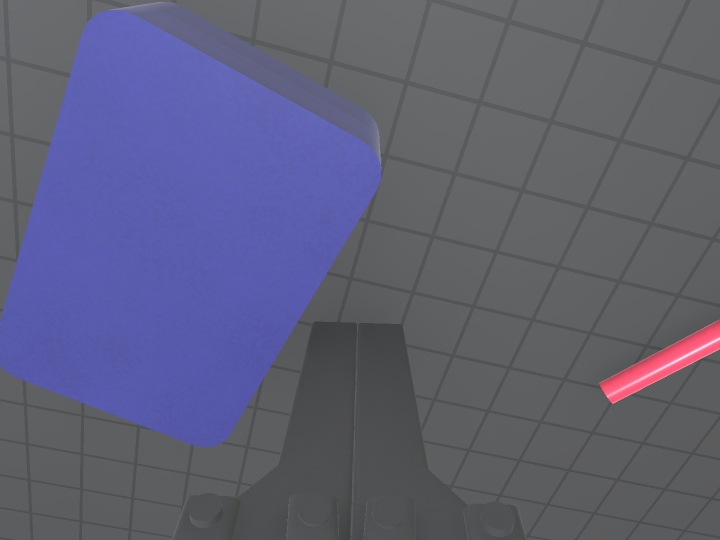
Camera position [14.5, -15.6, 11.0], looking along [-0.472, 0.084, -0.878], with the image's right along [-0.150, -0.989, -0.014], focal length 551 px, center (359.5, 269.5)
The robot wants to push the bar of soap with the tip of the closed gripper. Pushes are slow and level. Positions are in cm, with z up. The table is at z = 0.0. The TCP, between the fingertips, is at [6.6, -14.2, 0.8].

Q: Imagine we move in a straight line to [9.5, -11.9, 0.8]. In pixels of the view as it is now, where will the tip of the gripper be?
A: [228, 269]

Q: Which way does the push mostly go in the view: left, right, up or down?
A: left

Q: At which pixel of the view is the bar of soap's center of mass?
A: [187, 246]

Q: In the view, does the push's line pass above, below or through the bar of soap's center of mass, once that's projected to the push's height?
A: Through it

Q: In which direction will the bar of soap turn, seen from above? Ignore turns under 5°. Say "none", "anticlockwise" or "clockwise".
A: none

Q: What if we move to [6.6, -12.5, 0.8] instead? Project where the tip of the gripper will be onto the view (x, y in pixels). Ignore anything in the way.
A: [285, 372]
